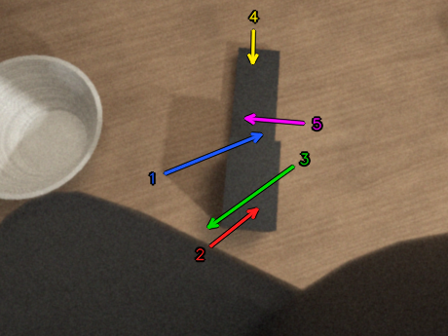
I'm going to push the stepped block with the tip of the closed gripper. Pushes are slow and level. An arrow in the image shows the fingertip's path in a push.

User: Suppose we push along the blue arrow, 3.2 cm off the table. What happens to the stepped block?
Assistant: It slides, and turns clockwise by about 25° (seen from above).

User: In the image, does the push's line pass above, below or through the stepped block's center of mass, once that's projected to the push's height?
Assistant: Above it

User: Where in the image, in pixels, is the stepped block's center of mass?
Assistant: (251, 162)

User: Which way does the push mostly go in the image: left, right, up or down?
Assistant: right

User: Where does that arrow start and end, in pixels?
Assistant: From (165, 173) to (260, 134)
